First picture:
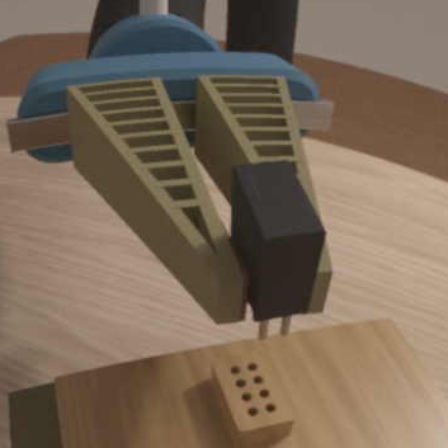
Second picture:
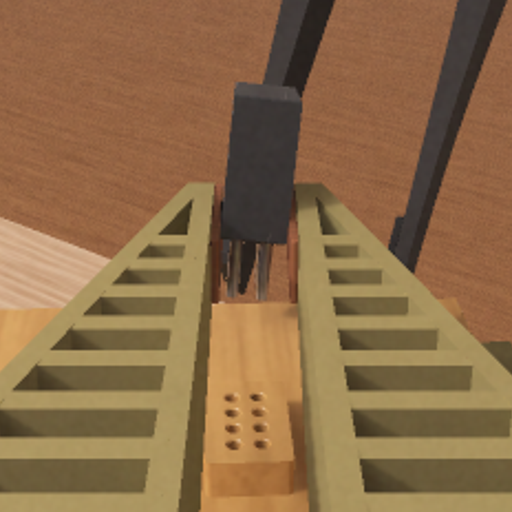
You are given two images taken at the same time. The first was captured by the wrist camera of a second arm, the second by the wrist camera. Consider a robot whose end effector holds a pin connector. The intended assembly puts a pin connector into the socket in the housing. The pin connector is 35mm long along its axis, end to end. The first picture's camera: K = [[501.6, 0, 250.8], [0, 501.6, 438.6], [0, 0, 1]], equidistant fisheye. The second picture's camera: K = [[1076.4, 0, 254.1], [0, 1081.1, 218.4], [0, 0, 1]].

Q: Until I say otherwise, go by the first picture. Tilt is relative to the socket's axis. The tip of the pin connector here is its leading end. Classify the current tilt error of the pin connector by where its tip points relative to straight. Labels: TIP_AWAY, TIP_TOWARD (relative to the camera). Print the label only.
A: TIP_AWAY
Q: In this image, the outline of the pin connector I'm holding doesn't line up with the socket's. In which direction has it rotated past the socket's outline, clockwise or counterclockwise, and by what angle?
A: Clockwise, 3°.
